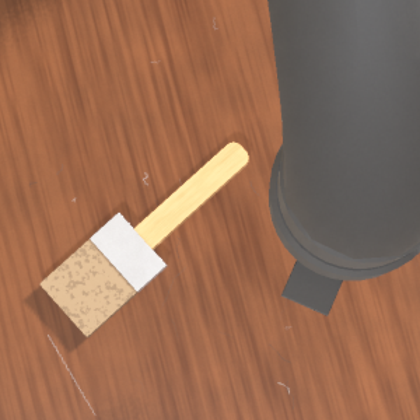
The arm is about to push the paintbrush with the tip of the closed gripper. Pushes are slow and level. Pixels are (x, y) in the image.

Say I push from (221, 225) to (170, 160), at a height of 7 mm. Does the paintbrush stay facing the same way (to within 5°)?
No
